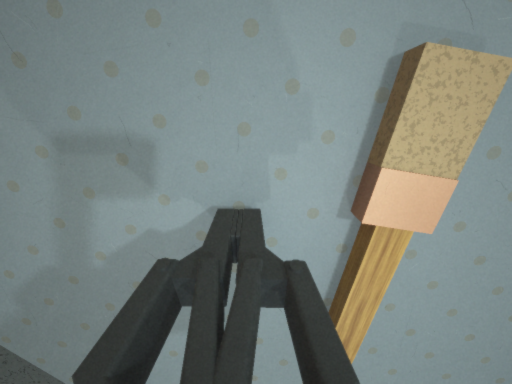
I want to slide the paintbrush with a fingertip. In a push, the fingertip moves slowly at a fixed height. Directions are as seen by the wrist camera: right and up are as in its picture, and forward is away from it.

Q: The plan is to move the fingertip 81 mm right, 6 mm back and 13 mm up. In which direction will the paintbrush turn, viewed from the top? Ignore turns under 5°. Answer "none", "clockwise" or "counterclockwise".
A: clockwise

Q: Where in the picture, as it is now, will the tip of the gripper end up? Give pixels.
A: [412, 197]

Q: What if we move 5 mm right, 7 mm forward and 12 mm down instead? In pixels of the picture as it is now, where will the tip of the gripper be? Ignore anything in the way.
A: [250, 243]

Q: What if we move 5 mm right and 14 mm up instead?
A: [249, 194]

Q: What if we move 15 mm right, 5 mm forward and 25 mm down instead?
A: [268, 269]

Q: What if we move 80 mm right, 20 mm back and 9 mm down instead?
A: [436, 252]
